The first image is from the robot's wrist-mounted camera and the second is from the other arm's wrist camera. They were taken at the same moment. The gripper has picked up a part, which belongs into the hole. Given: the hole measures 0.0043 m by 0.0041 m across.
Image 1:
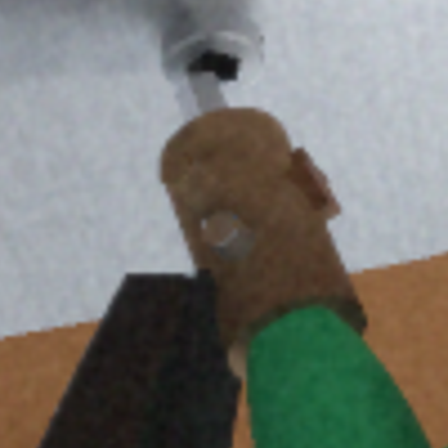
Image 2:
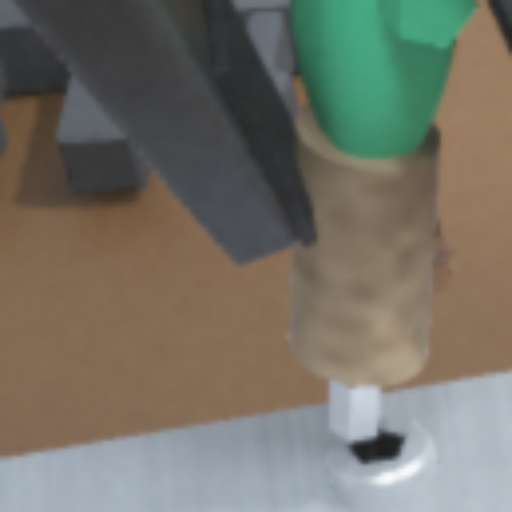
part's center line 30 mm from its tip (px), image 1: (317, 388)
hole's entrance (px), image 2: (377, 446)
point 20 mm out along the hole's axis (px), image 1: (231, 272)
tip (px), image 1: (197, 85)
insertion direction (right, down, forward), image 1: [-0.22, -0.74, 0.63]
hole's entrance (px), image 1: (214, 68)
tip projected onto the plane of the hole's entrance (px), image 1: (196, 69)
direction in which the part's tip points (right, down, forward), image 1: [-0.43, -0.69, 0.59]
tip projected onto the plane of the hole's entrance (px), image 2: (358, 447)
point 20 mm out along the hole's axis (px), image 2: (327, 225)
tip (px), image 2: (354, 428)
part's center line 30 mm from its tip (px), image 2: (371, 79)
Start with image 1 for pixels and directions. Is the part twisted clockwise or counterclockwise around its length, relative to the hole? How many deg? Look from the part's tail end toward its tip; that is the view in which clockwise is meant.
Unclear from this view: probably between 14° counterclockwise and 46° counterclockwise. I'd look again from closer, or from another side.
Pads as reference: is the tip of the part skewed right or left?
left
